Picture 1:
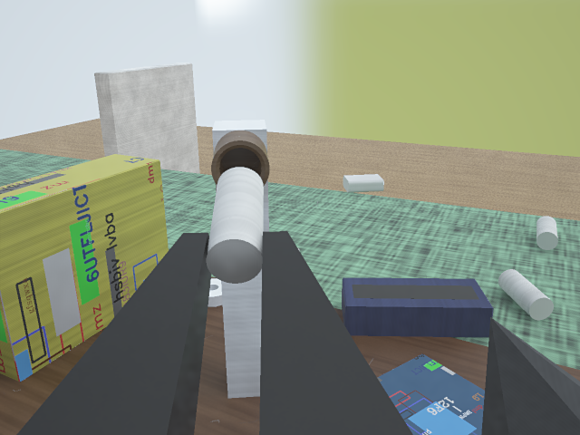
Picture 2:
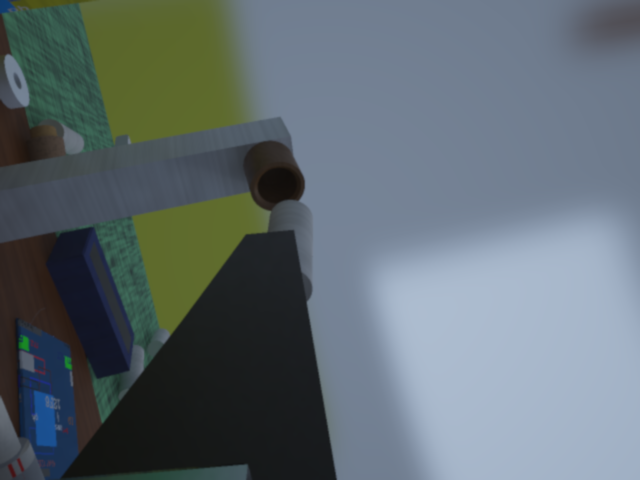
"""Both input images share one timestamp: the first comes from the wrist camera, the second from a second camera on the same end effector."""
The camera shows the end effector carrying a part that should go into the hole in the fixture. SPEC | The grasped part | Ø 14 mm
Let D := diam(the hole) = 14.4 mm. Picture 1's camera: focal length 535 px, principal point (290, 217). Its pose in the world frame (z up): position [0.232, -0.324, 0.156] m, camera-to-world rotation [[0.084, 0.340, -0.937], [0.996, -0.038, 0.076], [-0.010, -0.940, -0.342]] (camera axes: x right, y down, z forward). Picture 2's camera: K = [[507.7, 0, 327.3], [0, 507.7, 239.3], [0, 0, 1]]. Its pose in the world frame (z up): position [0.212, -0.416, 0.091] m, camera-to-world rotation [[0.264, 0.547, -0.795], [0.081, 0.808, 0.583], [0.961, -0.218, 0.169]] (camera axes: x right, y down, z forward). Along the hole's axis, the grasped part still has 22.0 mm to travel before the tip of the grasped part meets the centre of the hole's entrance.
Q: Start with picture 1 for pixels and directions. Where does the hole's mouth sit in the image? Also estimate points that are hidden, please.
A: (240, 169)

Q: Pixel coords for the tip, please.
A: (240, 187)

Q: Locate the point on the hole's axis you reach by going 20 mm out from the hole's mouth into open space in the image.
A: (240, 186)

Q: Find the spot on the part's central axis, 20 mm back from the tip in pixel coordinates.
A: (237, 225)

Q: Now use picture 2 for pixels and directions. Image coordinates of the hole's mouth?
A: (278, 187)

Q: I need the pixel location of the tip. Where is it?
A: (291, 219)

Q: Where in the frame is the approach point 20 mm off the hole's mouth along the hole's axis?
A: (289, 216)

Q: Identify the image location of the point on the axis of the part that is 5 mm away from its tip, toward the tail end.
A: (290, 227)

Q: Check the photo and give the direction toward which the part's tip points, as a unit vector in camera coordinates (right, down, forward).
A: [-0.02, -0.54, 0.84]

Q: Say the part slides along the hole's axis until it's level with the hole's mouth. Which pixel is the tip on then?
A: (278, 187)

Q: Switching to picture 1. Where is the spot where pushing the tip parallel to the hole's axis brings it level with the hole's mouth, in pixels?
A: (240, 168)

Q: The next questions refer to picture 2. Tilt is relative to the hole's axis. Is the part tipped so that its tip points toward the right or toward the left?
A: Its tip points toward the right.

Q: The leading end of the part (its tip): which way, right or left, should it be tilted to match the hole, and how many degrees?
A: Left, 13°
